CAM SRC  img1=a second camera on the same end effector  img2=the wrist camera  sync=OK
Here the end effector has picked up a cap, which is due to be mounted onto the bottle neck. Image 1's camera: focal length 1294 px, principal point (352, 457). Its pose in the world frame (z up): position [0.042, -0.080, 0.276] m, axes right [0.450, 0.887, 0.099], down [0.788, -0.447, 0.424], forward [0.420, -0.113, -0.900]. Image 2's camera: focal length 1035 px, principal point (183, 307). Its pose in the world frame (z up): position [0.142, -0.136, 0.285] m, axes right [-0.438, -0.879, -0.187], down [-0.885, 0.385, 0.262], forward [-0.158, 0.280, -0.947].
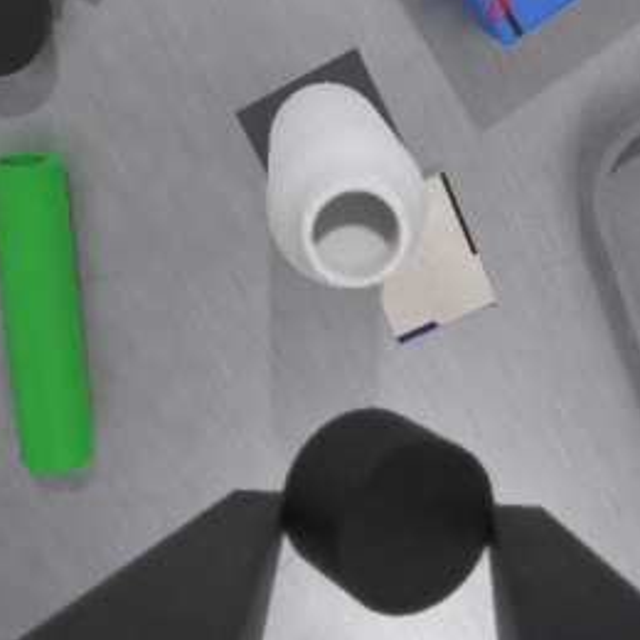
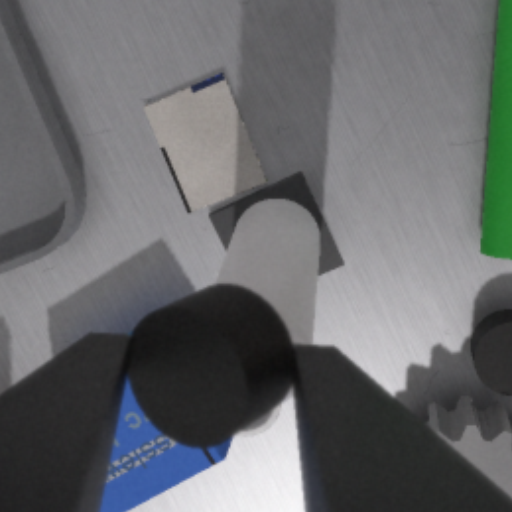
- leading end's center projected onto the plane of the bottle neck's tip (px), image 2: (254, 279)
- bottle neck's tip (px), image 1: (356, 235)
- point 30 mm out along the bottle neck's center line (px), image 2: (224, 483)
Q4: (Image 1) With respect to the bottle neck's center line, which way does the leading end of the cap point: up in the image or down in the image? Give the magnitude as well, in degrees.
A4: 1° up
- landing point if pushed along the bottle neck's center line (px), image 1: (343, 405)
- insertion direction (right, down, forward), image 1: [-0.06, -0.35, 0.94]
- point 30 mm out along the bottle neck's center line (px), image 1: (371, 284)
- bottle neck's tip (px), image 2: (241, 402)
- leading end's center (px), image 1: (357, 490)
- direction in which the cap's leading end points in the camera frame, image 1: [-0.51, -0.31, 0.80]
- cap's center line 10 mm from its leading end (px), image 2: (197, 371)
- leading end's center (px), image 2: (235, 350)
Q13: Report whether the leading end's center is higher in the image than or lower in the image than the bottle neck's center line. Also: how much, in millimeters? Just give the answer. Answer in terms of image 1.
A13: 24.0 mm lower
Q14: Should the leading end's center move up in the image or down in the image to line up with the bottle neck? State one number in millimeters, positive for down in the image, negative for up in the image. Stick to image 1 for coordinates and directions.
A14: -24.0
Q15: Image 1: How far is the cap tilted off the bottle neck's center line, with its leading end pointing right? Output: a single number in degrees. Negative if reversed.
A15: -27
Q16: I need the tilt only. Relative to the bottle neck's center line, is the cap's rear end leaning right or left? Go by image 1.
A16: right
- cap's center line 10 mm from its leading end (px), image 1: (403, 520)
